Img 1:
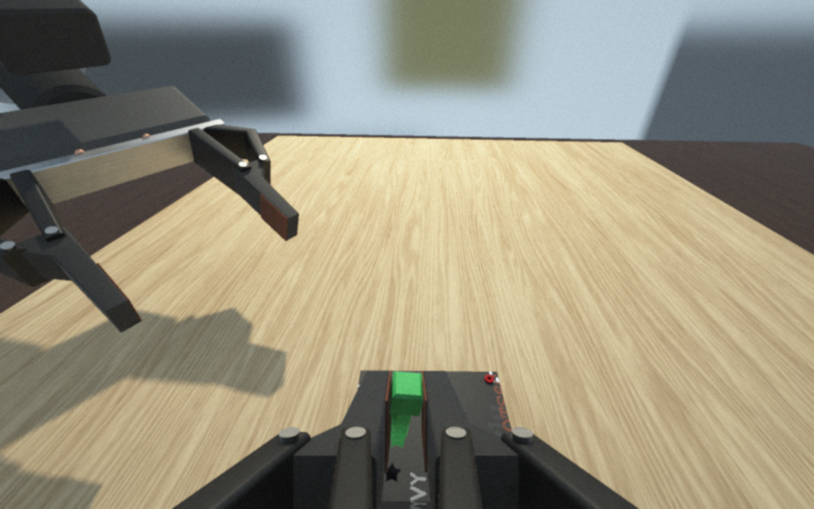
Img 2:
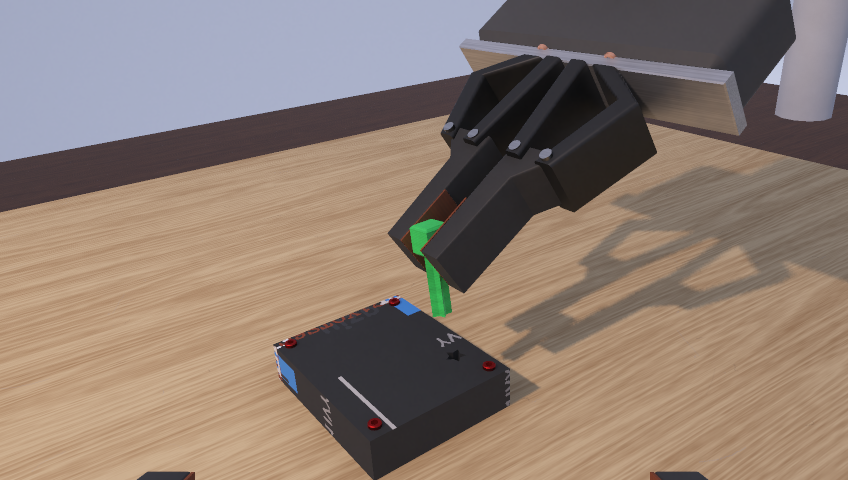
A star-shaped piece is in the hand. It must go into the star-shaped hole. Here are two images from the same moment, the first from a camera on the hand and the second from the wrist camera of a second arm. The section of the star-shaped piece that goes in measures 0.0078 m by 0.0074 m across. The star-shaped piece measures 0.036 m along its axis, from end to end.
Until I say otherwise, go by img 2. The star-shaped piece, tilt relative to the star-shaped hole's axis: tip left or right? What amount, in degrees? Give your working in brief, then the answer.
Tip at (441, 313)
30 mm back along its center line: (431, 239)
If it were straight, that would be at (437, 241)
The difference has a component of 6.4 px left
At about 2.76 px/mm, that's 6.4 / 2.76 = 2.3 mm
Its top leans asin(2.3 / 30) = 4° that way, so its tip points right
Answer: Right, 4 degrees
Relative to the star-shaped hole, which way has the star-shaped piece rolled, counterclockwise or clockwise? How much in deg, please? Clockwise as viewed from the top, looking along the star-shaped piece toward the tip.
Counterclockwise, 1 degree
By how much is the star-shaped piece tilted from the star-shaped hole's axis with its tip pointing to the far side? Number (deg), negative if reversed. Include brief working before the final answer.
Tip at (441, 313)
30 mm back along its center line: (431, 239)
If it were straight, that would be at (437, 241)
The difference has a component of 3.4 px to the far side
At about 1.15 px/mm, that's 3.4 / 1.15 = 3.0 mm
Its top leans asin(3.0 / 30) = 6° that way, so its tip points to the near side
Answer: -6
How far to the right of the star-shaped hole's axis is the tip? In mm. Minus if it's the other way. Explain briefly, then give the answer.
Tip at (441, 313), star-shaped hole at (455, 355)
Gap along the axis ≈ 19.5 mm
Pushed straight in, it lands at (443, 356)
Its miss has a component of 11.6 px left
Scale that way ≈ 2.56 px/mm
Offset = 11.6 / 2.56 = 4.5 mm
Answer: -4.5
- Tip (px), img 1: (397, 439)
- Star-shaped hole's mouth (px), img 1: (391, 472)
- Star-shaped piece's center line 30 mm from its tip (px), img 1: (406, 393)
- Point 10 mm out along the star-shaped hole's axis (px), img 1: (391, 461)
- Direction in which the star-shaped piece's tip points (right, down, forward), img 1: [-0.12, 0.83, 0.54]
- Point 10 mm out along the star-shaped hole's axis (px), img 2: (454, 333)
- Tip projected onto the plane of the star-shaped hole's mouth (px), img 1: (397, 463)
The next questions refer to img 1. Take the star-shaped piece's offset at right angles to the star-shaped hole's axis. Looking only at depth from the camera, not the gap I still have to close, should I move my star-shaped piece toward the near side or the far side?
Toward the near side.
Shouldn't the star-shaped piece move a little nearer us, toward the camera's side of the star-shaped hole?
Yes
